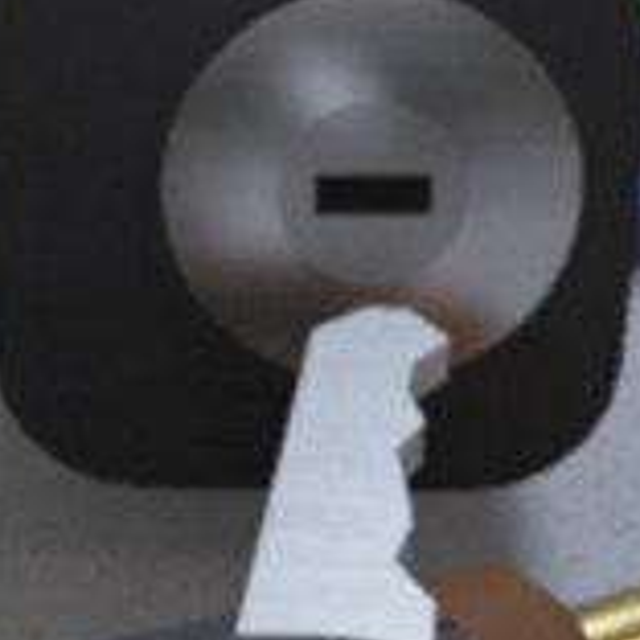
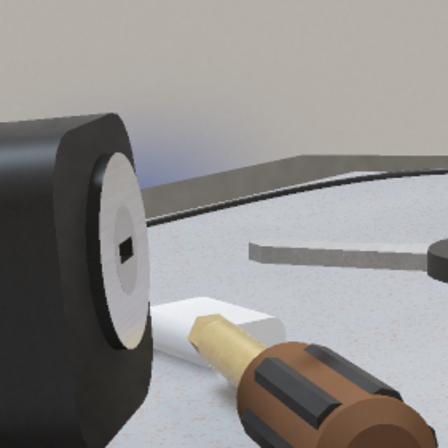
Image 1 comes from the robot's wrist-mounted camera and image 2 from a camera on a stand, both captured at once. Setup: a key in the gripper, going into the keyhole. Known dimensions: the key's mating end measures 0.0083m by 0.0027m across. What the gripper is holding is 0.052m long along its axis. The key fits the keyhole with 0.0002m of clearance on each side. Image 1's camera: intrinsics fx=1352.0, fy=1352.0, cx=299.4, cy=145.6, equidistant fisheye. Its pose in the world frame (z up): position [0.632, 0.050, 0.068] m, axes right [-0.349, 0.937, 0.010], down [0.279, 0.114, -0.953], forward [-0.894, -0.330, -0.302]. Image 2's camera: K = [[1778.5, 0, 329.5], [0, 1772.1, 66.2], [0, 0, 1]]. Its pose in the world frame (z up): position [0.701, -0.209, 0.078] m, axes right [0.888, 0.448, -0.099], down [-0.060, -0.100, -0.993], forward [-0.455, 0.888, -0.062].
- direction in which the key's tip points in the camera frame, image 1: [0.14, -0.39, 0.91]
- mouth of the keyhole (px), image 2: (126,250)
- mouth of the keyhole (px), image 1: (373,195)
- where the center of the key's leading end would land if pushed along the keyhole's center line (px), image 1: (373,213)
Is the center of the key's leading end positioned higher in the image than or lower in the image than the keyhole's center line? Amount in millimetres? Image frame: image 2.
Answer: lower, 1.4 mm
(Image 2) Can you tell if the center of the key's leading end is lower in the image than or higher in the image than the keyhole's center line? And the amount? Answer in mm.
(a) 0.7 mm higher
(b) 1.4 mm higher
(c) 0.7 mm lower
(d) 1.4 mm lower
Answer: d
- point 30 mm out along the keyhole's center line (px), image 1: (397,385)
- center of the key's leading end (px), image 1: (387,328)
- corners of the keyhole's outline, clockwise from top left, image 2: (118,244), (131,235), (133,255), (120,265)
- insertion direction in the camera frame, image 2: [-0.99, 0.09, 0.12]
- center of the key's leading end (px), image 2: (250,249)
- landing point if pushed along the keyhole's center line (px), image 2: (127,259)
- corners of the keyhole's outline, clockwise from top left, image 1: (314,173), (433,175), (431,215), (313,214)
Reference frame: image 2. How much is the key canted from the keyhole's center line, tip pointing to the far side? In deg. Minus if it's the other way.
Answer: 6
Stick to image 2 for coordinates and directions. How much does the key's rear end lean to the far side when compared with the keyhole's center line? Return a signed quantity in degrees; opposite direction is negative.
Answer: -6
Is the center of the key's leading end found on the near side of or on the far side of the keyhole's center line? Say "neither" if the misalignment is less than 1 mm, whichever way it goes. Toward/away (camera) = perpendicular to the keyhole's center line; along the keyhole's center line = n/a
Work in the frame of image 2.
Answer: neither
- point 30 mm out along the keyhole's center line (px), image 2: (313,235)
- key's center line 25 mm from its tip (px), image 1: (342,611)
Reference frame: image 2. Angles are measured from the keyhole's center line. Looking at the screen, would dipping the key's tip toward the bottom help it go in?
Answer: Yes
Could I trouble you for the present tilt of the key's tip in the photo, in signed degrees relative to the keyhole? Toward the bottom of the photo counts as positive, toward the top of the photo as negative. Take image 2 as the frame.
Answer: -7°
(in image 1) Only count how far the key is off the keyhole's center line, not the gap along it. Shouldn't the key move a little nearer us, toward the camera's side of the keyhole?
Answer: Yes
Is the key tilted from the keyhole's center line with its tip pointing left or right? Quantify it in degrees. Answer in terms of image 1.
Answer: right, 8°
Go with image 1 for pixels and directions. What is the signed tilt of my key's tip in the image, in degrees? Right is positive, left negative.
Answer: 8°
